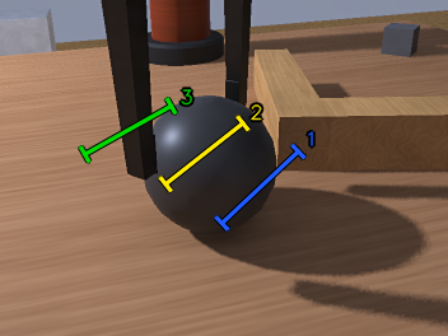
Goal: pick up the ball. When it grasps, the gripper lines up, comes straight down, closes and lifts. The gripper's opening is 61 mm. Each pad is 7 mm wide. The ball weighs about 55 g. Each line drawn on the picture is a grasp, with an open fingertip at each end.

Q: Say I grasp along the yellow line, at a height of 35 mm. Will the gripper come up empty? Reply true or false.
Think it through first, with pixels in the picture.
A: Open fingertips: (165, 184) and (242, 123)
Way in: clear.
The fingers overlap it by 21 mm from their tips.
Width at the pads: 53 mm
Once gripped, the pads press on it about 10° from head-on.
Weight: about 55 g
Center of mass: (208, 162), 1 mm horizontally from the middle of where it's gripped
The pads can hold that.
Answer: false
